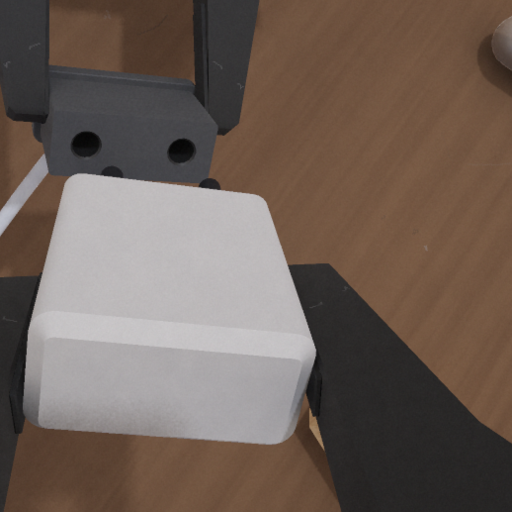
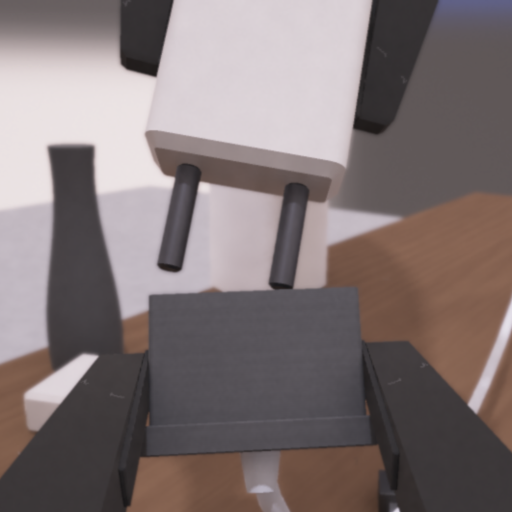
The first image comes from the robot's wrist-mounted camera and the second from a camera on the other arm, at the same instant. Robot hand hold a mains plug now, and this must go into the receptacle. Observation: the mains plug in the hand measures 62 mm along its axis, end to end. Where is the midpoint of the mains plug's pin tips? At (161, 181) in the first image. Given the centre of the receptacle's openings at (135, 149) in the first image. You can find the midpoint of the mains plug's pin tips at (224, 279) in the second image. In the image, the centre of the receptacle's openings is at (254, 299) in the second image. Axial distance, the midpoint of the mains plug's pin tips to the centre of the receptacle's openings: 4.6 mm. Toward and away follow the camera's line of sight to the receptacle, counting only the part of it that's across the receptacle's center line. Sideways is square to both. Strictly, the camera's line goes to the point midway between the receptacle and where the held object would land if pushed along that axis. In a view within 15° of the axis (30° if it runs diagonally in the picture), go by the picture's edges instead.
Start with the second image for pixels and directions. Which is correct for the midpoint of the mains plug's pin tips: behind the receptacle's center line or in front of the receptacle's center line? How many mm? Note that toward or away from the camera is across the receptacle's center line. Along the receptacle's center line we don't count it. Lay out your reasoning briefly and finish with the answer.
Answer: The second image: tip at (224, 279), receptacle at (254, 299)
The first image: tip at (161, 181), receptacle at (135, 149)
Let g be the gap along the axis, d the offset away from the second image's camera, and s the offset to the right in the second image
s ≈ -4.8 mm
In the second image it looks 3.5 mm out along the axis: 0.98 g - 0.2 d = 3.5
In the first image it looks 7.8 mm out along the axis: 0.43 g + 0.78 d - 0.45 s = 7.8
Solving: g = 4.5 mm, d = 4.7 mm
Answer: 4.7 mm behind

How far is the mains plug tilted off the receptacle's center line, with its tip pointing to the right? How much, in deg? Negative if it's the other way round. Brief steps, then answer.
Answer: Tip at (224, 279)
50 mm back along its center line: (273, 18)
If it were straight, that would be at (217, 14)
The difference has a component of 55.7 px to the right
At about 5.46 px/mm, that's 55.7 / 5.46 = 10.2 mm
Its rear end leans asin(10.2 / 50) = 12° that way, so its tip points to the left
Answer: -12

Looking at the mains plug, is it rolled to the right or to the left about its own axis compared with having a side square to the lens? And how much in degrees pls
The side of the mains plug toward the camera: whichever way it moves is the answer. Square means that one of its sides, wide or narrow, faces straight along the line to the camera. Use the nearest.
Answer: 4 degrees left

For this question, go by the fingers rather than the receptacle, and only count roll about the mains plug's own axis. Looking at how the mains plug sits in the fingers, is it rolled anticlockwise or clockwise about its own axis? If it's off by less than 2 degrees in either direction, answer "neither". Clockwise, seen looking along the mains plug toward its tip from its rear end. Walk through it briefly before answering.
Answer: Across its tip, its midline runs from (156, 267) to (292, 290)
Square in the fingers, that would run from (155, 265) to (290, 293)
So it's rolled about 10° clockwise
Answer: clockwise

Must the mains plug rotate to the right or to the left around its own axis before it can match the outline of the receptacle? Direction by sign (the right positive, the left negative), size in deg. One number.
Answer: -1

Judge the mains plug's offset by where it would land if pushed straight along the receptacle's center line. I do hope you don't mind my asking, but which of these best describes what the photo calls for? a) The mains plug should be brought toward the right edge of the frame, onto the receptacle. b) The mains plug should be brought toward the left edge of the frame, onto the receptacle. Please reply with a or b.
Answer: a

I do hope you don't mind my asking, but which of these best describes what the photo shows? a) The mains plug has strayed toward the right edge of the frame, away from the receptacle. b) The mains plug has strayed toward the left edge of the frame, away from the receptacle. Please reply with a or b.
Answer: b
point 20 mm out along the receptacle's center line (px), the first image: (156, 194)
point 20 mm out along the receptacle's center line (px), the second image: (250, 182)
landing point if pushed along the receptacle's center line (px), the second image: (225, 305)
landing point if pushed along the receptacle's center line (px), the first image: (156, 171)

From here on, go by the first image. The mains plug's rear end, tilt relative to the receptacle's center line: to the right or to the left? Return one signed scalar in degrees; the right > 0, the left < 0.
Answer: -10
